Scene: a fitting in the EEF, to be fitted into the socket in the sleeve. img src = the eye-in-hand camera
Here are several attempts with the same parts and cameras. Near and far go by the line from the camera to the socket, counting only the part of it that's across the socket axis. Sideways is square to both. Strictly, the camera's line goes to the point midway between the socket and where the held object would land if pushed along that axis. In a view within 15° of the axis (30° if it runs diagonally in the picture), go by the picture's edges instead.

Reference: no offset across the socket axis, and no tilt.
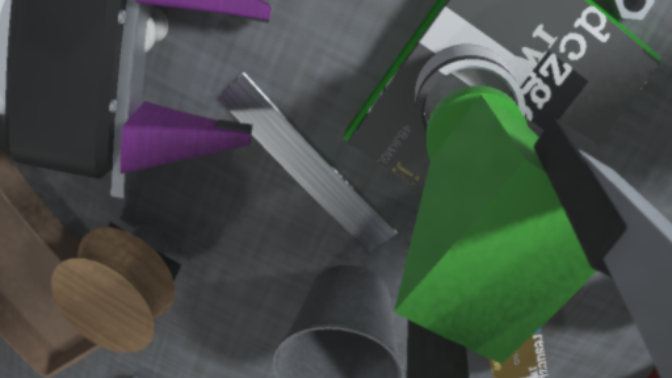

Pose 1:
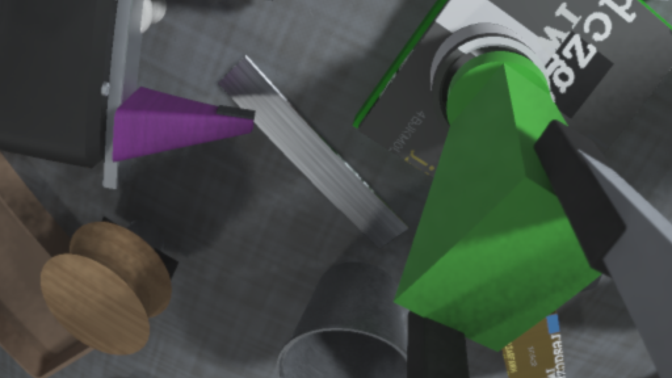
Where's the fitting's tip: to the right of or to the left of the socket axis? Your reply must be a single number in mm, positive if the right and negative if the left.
+2.4
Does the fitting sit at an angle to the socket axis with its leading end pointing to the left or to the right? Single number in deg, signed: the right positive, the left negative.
+9
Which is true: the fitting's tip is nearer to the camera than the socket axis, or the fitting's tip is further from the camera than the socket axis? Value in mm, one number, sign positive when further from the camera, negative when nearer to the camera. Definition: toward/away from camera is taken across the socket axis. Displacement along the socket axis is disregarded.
-1.7
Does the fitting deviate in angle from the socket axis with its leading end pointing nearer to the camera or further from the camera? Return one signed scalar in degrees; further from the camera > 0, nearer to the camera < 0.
-7
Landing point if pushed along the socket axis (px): (496, 88)
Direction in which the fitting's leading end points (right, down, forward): [0.09, -0.45, 0.89]
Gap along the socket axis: 3.2 mm

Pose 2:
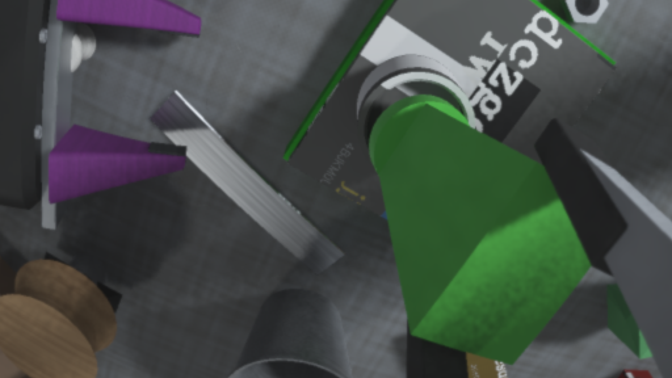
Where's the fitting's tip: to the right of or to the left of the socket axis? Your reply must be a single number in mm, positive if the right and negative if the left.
-1.6
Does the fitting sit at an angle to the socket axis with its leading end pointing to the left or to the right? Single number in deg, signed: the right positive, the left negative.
-10
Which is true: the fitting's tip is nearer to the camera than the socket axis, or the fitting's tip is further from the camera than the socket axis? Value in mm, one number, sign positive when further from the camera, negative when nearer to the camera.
+1.4
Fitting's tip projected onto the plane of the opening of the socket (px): (413, 134)
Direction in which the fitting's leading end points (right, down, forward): [-0.28, -0.26, 0.92]
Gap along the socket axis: 2.5 mm
